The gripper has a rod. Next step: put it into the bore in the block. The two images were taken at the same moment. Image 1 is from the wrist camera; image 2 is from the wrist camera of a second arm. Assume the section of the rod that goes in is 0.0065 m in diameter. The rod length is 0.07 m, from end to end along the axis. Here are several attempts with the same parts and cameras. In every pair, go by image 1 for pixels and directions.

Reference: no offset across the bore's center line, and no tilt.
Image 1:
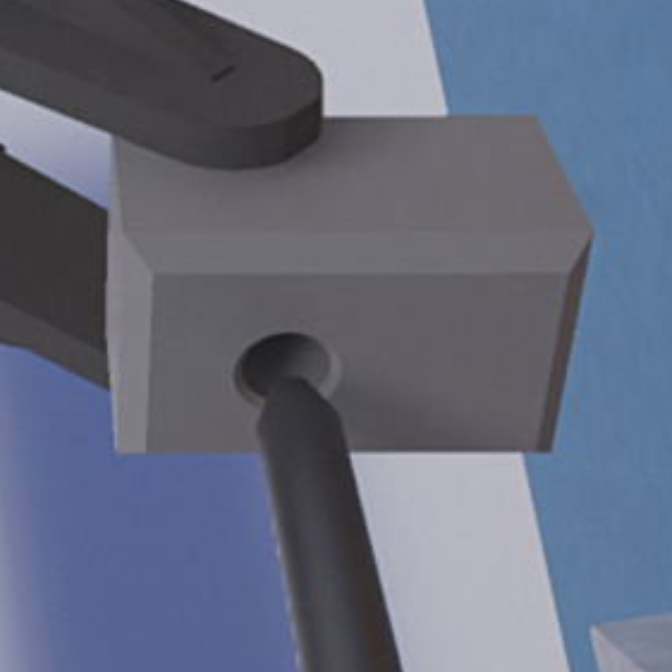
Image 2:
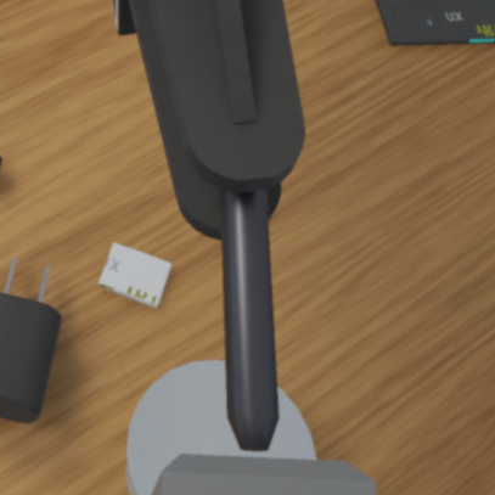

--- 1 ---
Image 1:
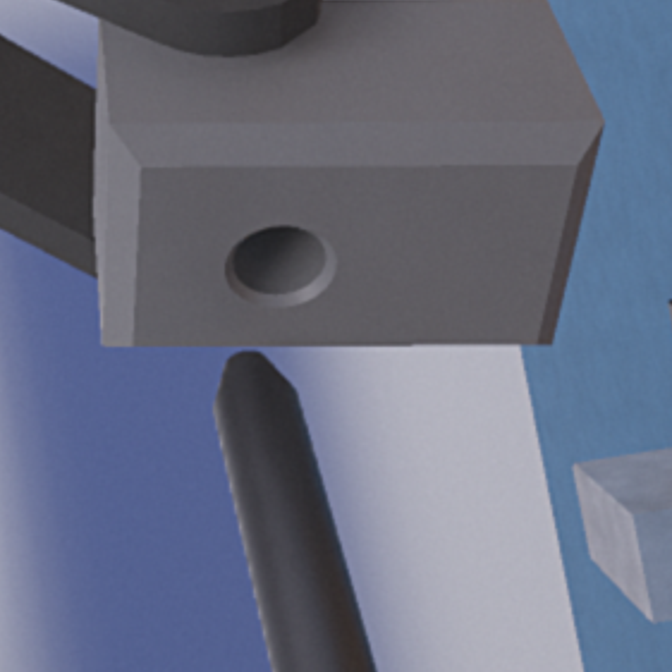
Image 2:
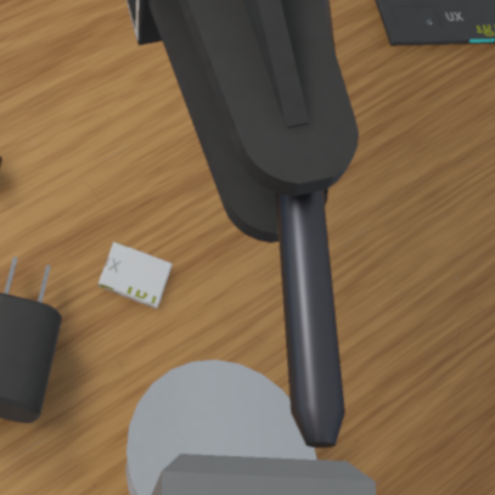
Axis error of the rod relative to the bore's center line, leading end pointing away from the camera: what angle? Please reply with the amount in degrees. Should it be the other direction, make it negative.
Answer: -1

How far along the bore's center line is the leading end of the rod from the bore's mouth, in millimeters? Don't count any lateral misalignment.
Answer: 2.8 mm

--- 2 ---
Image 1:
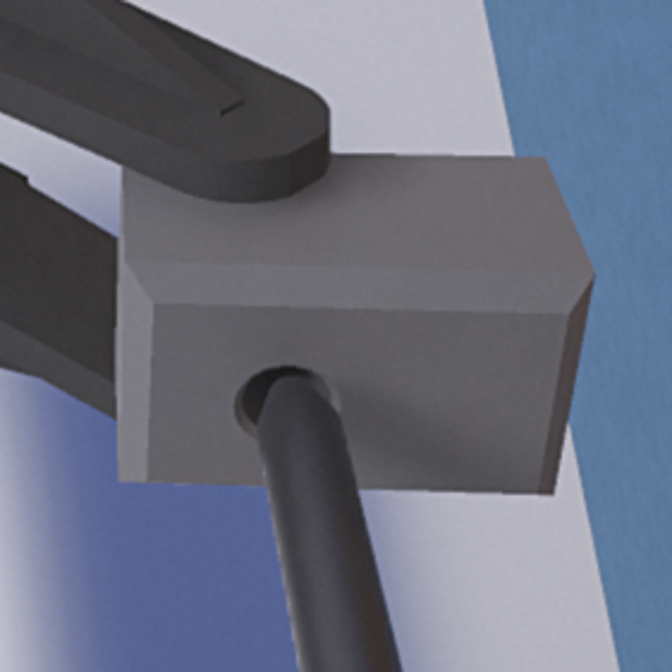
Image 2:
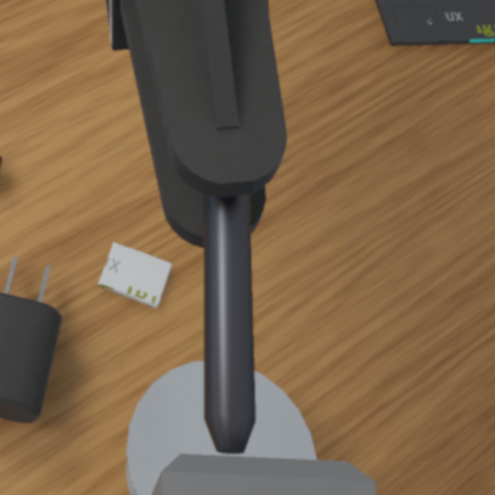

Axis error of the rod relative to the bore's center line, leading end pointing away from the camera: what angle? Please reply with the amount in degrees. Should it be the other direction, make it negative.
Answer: -2

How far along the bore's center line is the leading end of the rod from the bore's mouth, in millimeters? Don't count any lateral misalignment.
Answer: 1.9 mm

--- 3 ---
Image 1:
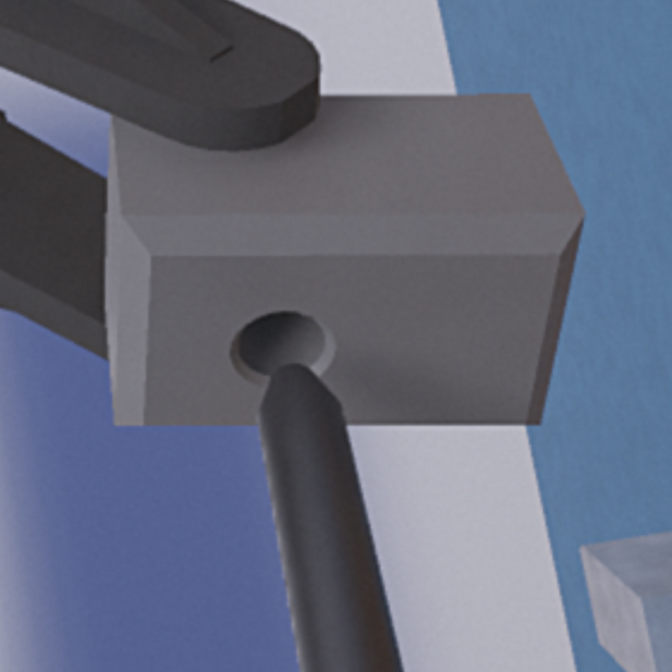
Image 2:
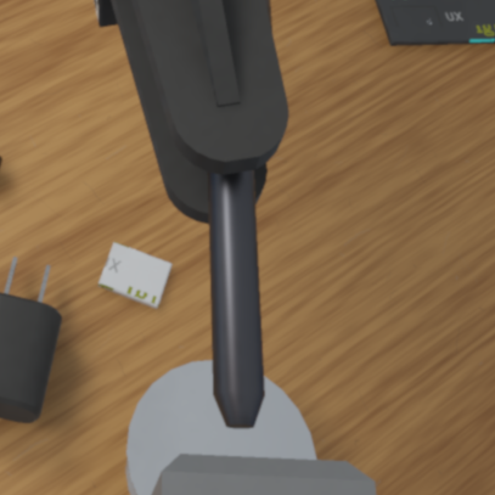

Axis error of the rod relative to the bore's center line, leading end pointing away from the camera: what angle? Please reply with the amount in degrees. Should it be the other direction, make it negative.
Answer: 0

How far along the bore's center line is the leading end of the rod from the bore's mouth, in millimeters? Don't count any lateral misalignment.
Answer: 4.9 mm

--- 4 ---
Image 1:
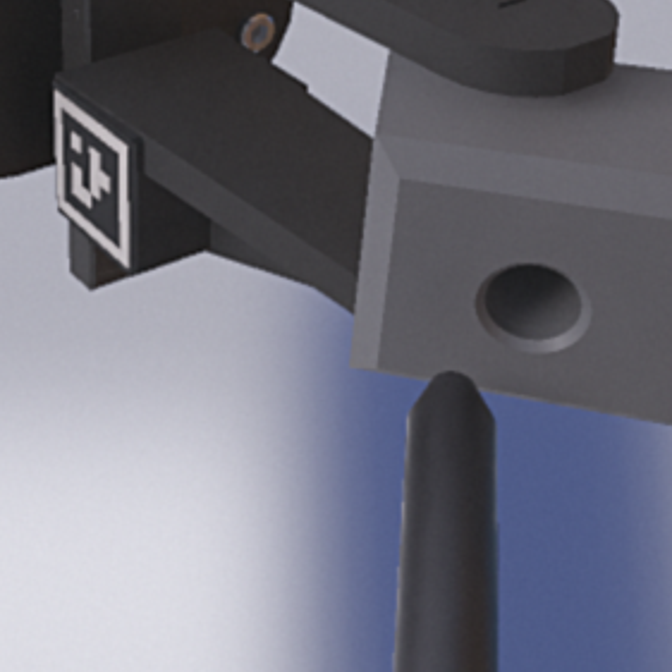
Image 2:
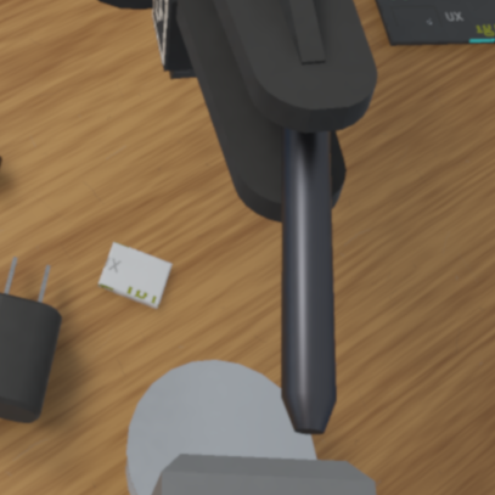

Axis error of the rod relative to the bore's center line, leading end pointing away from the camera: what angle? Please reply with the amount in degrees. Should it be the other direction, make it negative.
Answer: -4

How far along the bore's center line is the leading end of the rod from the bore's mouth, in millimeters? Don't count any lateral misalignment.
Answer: 3.9 mm

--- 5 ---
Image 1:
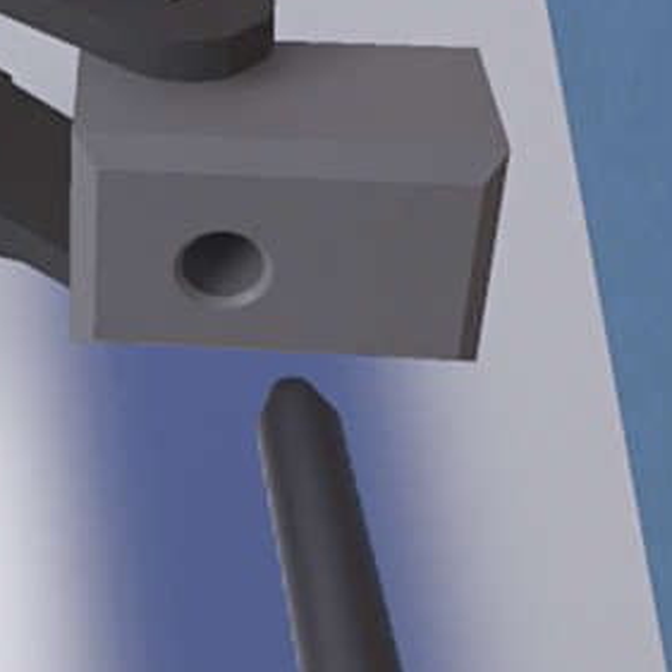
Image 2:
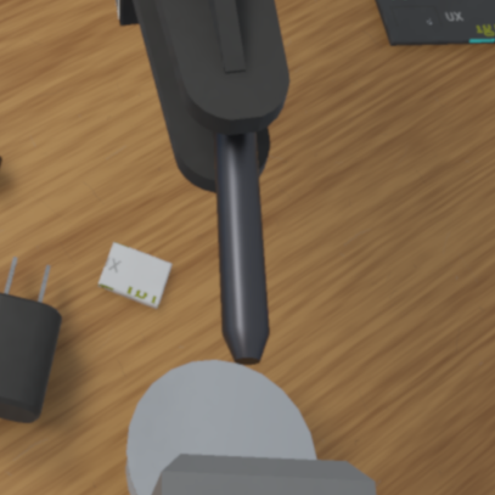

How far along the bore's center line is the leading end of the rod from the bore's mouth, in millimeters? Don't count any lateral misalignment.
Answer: 14.3 mm
